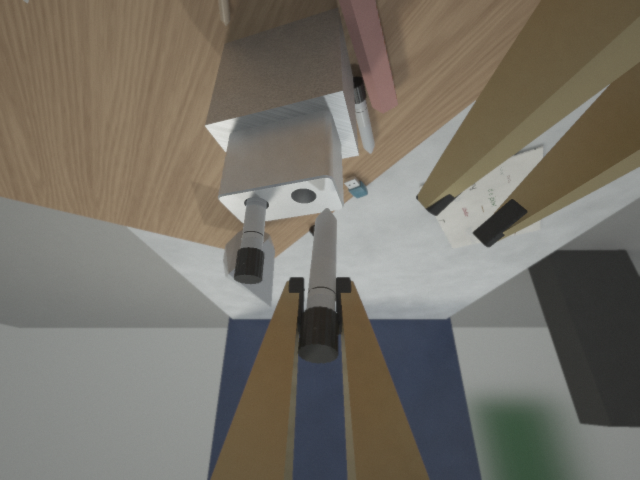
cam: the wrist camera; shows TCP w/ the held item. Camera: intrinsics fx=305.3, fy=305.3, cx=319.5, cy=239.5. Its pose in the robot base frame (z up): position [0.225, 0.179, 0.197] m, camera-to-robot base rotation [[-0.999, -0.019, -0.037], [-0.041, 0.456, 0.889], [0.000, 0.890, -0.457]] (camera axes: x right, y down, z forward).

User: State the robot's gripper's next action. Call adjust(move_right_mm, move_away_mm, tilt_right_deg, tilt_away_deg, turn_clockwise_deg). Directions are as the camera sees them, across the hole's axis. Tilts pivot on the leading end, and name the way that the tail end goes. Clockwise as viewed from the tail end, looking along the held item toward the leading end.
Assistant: adjust(-11.0, -0.7, 4, 20, 0)
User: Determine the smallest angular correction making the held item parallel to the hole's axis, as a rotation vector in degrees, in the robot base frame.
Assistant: [-20, -4, 0]
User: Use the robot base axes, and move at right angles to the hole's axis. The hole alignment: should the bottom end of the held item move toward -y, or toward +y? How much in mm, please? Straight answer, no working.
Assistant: 0 mm
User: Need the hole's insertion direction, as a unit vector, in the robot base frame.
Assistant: [0.00, 0.00, -1.00]
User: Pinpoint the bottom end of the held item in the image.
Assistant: (327, 209)
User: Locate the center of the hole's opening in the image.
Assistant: (303, 196)
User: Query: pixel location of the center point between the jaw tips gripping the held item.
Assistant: (319, 283)
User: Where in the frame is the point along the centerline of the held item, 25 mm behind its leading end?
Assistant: (324, 247)
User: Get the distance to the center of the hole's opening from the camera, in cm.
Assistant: 14.6 cm
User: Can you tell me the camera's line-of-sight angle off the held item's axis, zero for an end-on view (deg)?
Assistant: 37
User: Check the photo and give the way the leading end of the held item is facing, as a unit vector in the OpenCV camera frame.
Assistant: [0.05, -0.68, 0.73]
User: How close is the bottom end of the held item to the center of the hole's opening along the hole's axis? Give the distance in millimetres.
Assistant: 7 mm
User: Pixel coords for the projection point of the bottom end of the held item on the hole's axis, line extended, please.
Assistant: (303, 208)
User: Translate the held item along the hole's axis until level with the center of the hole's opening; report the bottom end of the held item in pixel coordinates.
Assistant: (326, 197)
